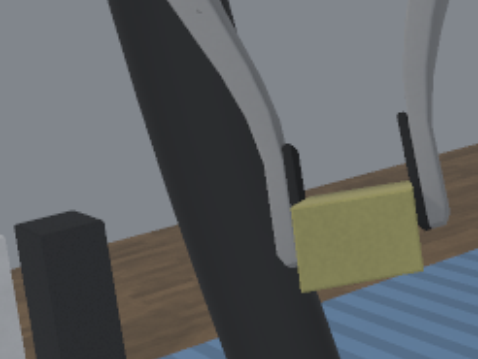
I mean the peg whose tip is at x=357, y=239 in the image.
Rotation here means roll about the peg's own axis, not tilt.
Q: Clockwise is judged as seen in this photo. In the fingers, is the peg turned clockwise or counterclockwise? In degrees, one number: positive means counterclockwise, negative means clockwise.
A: -7
